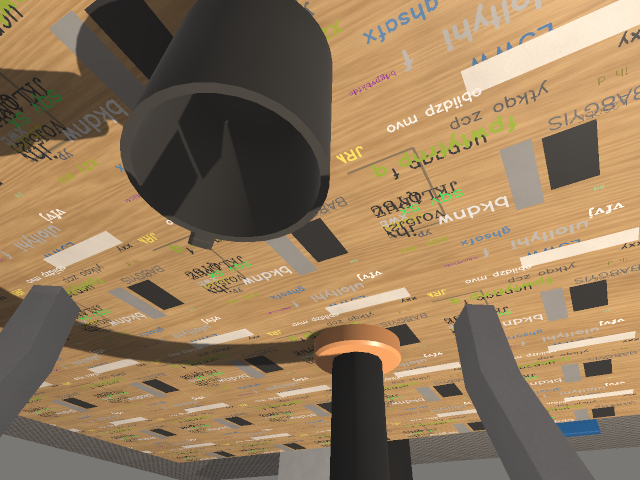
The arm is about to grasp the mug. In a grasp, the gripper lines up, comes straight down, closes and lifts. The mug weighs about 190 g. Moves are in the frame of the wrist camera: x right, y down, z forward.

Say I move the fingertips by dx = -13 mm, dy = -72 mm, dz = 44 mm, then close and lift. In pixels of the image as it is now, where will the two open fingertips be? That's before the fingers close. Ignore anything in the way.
[107, 92] and [387, 105]

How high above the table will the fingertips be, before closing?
54 mm

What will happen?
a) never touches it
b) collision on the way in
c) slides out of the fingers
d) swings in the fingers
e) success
e
